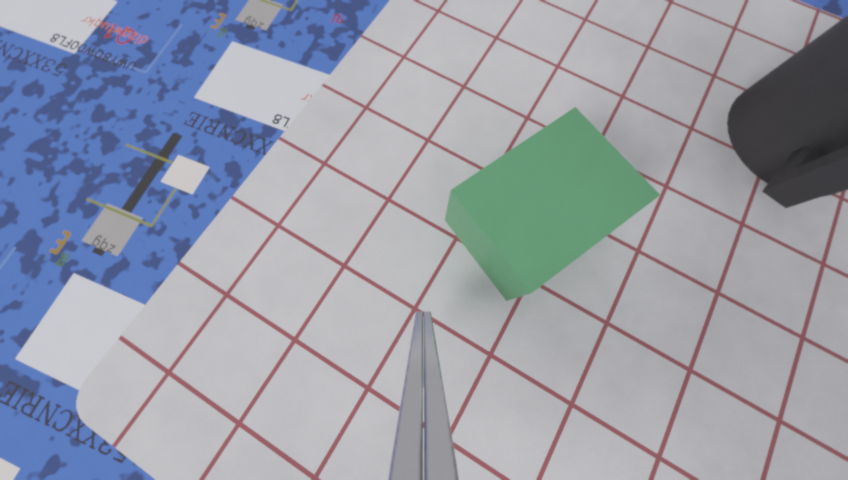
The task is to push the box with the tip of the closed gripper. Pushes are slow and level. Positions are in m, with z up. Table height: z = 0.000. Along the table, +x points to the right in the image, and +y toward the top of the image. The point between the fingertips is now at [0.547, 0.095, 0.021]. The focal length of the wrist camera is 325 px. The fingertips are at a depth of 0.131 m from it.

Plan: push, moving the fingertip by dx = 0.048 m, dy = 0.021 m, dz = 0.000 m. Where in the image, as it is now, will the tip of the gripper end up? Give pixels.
[536, 269]

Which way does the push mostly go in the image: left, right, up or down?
right

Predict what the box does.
It slides, and turns counterclockwise by about 15° (seen from above).

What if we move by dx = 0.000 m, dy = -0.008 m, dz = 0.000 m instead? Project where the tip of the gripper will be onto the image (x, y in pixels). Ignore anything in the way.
[423, 343]
